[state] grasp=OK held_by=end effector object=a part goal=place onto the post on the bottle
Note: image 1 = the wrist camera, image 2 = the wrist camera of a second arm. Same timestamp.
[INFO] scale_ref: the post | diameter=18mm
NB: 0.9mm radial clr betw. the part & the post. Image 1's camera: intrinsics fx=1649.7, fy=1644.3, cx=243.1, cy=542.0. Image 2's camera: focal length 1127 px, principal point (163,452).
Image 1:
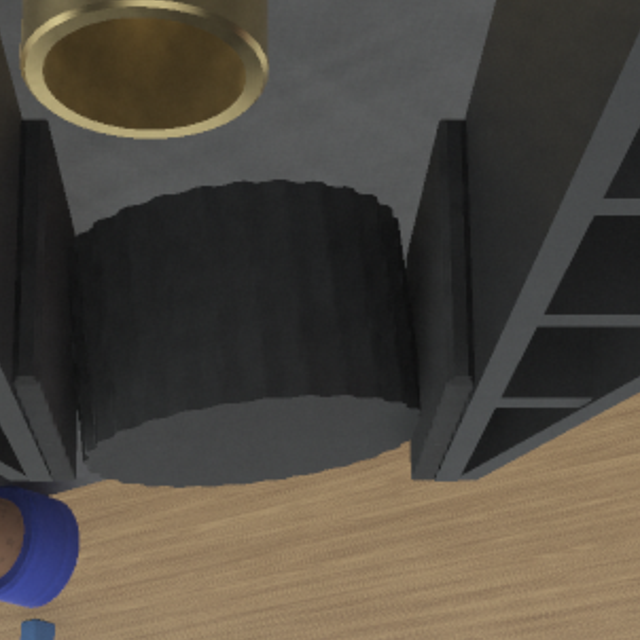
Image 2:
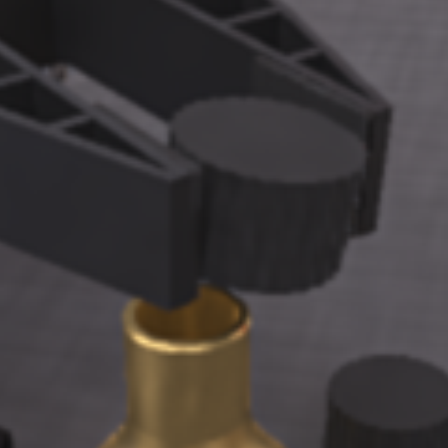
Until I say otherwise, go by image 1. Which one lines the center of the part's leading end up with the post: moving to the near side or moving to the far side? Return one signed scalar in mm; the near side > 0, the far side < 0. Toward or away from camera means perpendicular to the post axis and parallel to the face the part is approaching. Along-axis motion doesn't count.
+6

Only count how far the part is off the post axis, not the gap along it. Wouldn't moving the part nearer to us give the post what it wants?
Yes

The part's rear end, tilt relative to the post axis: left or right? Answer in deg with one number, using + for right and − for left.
+7

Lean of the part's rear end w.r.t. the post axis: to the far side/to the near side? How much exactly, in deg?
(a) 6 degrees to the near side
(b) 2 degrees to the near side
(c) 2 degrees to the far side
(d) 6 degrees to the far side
d

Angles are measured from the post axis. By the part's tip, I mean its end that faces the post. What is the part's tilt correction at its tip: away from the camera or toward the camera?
The tip needs 6° away from the camera.
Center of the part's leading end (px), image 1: (231,249)
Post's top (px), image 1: (144,77)
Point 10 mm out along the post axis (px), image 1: (142,201)
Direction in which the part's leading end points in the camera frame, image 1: [-0.12, -0.98, 0.18]
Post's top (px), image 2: (186,313)
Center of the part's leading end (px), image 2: (248,245)
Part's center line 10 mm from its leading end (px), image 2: (262,175)
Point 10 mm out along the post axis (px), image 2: (184,249)
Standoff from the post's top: 11 mm
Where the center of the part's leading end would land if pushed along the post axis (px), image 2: (247,316)
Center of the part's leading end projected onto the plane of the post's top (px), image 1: (231,119)
